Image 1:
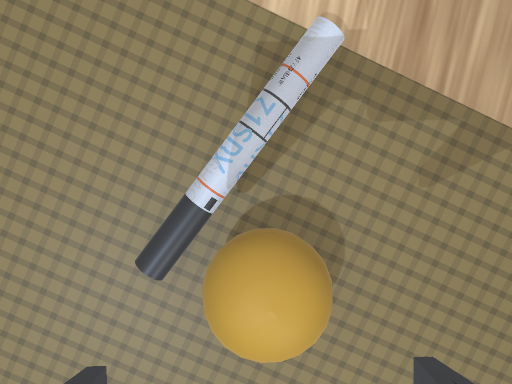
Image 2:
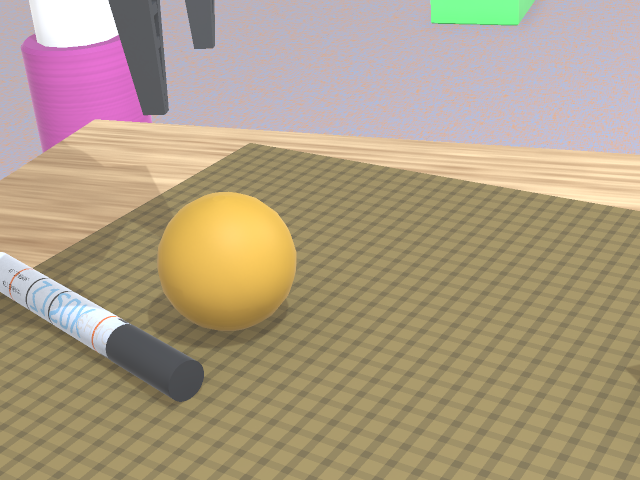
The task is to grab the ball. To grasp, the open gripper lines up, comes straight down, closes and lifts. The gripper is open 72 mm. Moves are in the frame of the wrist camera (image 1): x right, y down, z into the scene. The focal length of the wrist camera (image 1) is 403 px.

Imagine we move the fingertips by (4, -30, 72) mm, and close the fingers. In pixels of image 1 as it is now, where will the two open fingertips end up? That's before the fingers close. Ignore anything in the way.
(181, 228) and (355, 223)

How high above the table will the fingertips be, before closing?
32 mm

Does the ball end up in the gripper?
No.
